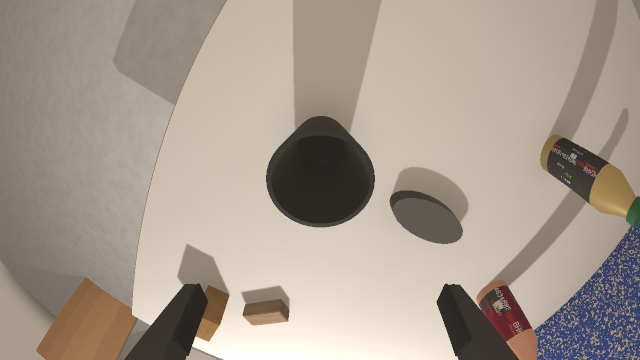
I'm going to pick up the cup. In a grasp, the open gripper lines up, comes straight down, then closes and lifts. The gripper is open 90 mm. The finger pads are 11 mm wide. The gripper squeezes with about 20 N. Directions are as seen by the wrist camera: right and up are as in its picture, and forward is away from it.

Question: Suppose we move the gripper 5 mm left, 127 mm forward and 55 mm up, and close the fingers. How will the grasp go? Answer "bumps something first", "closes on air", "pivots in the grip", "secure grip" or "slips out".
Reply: secure grip
